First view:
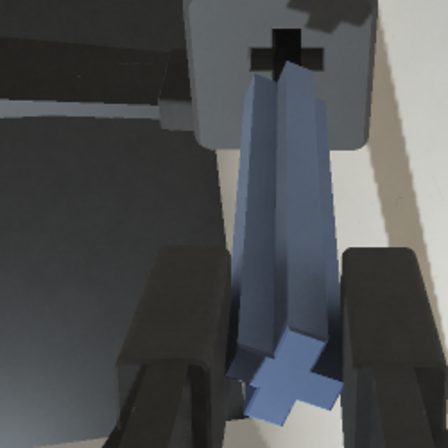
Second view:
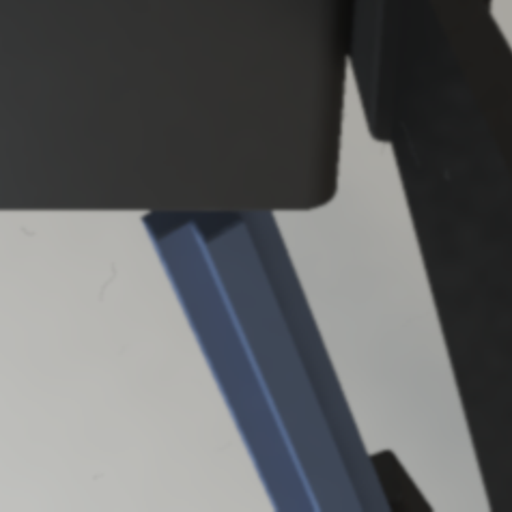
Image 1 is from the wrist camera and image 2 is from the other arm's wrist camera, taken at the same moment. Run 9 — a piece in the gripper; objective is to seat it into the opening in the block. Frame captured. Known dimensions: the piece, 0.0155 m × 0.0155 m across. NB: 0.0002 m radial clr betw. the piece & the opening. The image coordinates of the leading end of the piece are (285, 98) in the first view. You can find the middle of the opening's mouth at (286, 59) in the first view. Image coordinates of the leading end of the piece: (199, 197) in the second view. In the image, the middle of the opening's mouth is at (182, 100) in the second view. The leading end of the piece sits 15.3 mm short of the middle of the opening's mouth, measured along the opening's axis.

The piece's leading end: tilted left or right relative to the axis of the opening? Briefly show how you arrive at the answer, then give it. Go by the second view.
Leading end at (199, 197)
50 mm back along its center line: (304, 445)
If it were straight, that would be at (193, 463)
The difference has a component of 110.6 px right
At about 6.84 px/mm, that's 110.6 / 6.84 = 16.2 mm
Its tail end leans asin(16.2 / 50) = 19° that way, so its leading end points left
=> Left
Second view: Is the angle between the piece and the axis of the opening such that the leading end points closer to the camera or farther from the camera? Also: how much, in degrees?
2° closer
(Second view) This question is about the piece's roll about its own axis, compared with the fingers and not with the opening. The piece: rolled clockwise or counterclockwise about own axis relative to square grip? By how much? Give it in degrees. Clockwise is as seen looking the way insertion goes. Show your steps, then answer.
Across its leading end, its midline runs from (149, 225) to (247, 169)
Square in the fingers, that would run from (145, 211) to (253, 182)
So it's rolled about 22° clockwise
=> 22° clockwise
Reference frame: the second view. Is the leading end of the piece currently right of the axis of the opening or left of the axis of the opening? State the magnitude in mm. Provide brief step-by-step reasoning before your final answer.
Leading end at (199, 197), opening at (182, 100)
Gap along the axis ≈ 15.3 mm
Pushed straight in, it lands at (200, 101)
Its miss has a component of 18.3 px right
Scale that way ≈ 8.03 px/mm
Offset = 18.3 / 8.03 = 2.3 mm
=> 2.3 mm right
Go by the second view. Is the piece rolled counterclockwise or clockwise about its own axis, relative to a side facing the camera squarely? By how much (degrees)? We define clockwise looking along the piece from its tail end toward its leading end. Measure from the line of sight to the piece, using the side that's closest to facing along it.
9° clockwise
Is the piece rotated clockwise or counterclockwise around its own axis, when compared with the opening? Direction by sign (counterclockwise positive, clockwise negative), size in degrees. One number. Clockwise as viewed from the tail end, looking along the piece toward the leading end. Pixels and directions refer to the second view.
-23
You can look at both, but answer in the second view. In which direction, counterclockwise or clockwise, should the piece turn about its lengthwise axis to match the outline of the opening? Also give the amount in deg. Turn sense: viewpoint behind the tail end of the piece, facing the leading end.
23° counterclockwise
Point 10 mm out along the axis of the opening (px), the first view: (286, 90)
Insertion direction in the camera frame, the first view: [0.02, -0.78, 0.62]
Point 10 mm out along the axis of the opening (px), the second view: (181, 164)
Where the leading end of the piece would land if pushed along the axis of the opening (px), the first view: (286, 51)
